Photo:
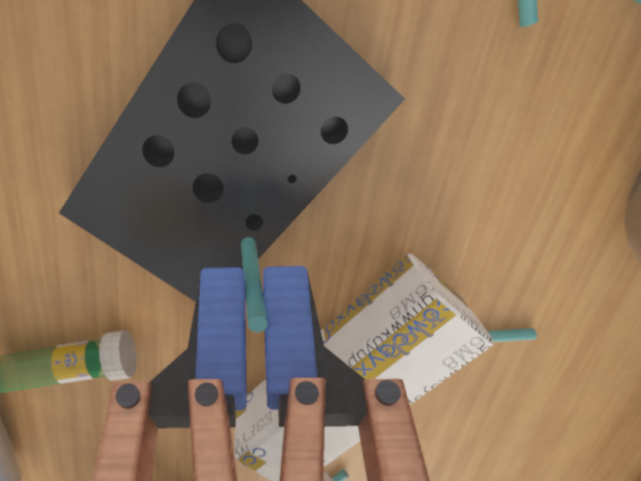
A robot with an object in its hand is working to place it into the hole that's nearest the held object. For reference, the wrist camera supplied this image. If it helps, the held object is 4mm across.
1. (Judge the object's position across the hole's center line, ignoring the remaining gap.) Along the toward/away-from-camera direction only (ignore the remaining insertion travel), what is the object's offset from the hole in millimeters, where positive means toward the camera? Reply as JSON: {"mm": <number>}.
{"mm": -2.4}
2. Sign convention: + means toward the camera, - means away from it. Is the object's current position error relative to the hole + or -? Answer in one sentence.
The error is -.
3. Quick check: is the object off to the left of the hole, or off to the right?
It's off to the left.
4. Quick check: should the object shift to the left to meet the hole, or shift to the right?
It should shift to the right.
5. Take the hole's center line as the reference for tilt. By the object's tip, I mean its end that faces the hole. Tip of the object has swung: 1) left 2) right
1
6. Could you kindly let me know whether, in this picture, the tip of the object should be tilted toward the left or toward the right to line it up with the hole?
The tip should be tilted toward the right.
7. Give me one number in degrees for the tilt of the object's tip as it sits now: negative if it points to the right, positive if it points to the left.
+3°
